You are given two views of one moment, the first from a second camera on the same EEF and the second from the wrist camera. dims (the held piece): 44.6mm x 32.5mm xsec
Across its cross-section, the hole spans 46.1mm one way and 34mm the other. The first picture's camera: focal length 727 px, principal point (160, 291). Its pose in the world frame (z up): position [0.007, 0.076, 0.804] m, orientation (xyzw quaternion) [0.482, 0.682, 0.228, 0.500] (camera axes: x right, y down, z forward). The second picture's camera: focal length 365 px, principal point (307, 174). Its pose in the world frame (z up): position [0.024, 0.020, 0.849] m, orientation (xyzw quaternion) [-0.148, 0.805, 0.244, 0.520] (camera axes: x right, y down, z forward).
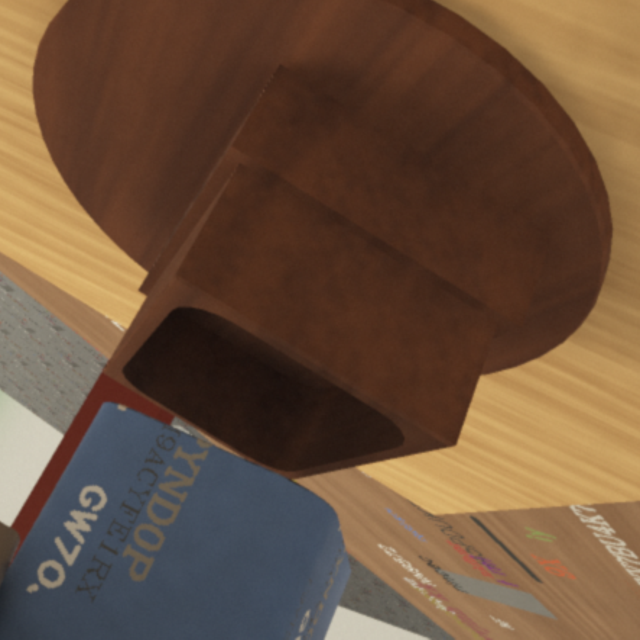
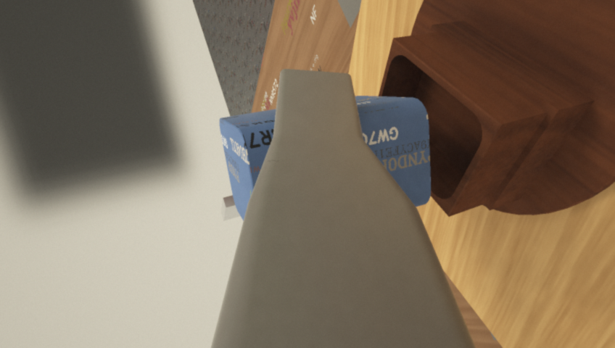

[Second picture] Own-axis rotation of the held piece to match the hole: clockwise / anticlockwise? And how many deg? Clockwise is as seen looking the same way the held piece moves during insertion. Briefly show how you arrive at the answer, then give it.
Across its leading end, its midline runs from (383, 96) to (389, 190)
Matched to the hole, that would run from (399, 104) to (376, 178)
So it's rolled about 31° anticlockwise
Answer: 31° clockwise

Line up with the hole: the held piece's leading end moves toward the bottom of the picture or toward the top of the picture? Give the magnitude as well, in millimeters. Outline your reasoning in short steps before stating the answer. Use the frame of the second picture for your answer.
Leading end at (386, 145), hole at (419, 126)
Gap along the axis ≈ 12.1 mm
Pushed straight in, it lands at (415, 137)
Its miss has a component of 10.5 px toward the bottom of the picture
Scale that way ≈ 2.92 px/mm
Offset = 10.5 / 2.92 = 3.6 mm
Answer: 3.6 mm up

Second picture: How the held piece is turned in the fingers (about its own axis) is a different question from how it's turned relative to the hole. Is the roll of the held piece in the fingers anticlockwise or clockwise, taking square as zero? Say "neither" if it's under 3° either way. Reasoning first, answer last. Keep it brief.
Across its leading end, its midline runs from (383, 96) to (389, 190)
Square in the fingers, that would run from (399, 104) to (376, 178)
So it's rolled about 31° anticlockwise
Answer: Anticlockwise

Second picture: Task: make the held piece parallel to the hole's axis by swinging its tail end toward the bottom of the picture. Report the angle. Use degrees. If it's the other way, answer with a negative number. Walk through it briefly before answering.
Leading end at (386, 145)
50 mm back along its center line: (240, 176)
If it were straight, that would be at (242, 181)
The difference has a component of 5.4 px toward the top of the picture
At about 3.43 px/mm, that's 5.4 / 3.43 = 1.6 mm
Its tail end leans asin(1.6 / 50) = 2° that way, so its leading end points toward the bottom of the picture
Answer: 2

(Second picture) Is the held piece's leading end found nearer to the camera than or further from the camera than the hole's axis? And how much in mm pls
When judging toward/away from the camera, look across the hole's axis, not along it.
3.4 mm further

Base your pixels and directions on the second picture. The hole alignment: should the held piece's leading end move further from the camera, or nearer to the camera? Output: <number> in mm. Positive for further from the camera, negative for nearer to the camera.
-3.4

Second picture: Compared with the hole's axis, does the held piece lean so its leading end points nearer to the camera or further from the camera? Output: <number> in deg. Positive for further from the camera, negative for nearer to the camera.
-2

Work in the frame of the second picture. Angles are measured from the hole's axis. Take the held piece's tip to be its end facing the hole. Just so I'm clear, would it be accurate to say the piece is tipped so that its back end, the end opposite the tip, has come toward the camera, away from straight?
No

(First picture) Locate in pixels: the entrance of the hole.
(241, 402)

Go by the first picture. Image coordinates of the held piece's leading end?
(236, 493)

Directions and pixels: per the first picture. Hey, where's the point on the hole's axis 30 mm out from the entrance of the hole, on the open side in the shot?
(146, 598)

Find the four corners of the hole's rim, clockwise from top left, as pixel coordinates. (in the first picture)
(185, 293), (427, 441), (278, 475), (115, 376)

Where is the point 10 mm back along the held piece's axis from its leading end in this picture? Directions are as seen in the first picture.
(204, 560)

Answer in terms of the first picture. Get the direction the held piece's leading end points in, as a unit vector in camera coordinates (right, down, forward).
[0.47, -0.81, 0.35]

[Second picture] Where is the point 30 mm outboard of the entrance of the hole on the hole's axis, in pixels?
(341, 144)

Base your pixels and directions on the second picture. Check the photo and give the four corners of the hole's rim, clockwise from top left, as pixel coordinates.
(394, 47), (490, 126), (445, 207), (373, 125)

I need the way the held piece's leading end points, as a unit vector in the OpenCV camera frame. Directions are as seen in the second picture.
[0.93, -0.21, 0.31]

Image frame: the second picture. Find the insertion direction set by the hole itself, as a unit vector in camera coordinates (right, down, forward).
[0.91, -0.24, 0.34]

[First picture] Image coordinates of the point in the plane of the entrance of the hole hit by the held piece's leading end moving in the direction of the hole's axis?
(270, 419)

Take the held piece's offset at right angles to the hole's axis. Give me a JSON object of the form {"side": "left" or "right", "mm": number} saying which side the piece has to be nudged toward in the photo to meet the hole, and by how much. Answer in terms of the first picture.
{"side": "left", "mm": 4.9}

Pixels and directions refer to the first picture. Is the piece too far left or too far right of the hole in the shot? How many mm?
Right, 4.9 mm

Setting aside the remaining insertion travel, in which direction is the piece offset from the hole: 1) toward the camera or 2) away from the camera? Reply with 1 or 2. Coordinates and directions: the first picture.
2

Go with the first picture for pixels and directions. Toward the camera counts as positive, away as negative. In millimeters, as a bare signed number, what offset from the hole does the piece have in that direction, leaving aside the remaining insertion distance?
-1.0
